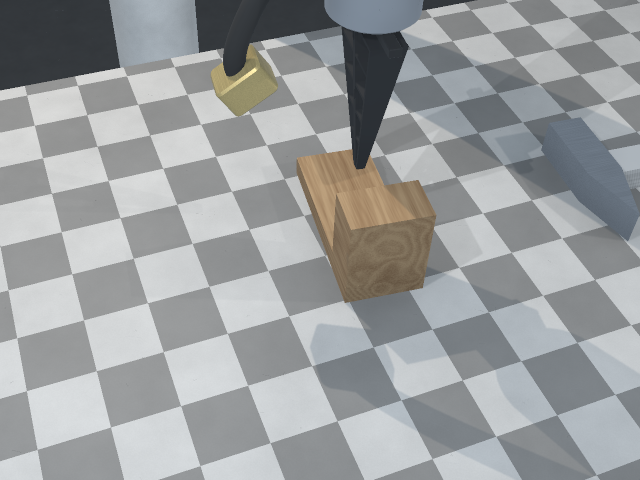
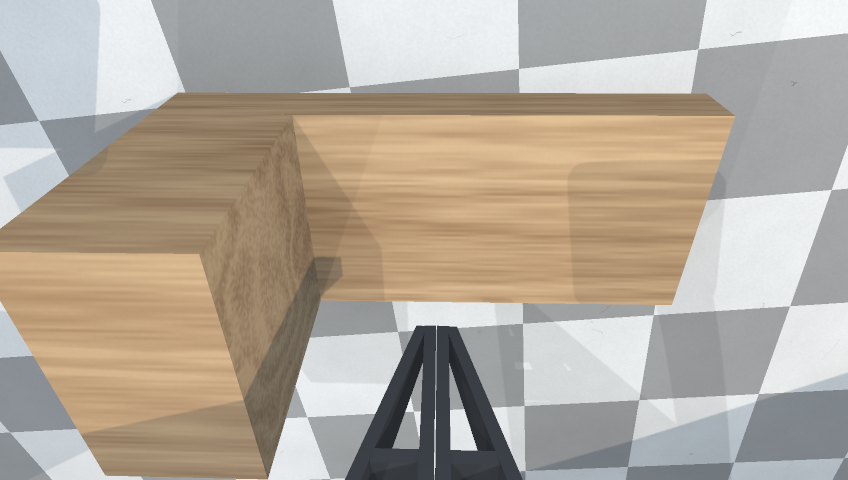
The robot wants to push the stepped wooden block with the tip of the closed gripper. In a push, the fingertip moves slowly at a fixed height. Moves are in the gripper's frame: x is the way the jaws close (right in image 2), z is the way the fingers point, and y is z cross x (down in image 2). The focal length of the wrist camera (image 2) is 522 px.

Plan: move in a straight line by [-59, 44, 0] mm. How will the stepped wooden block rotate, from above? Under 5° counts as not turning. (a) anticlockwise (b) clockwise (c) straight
b
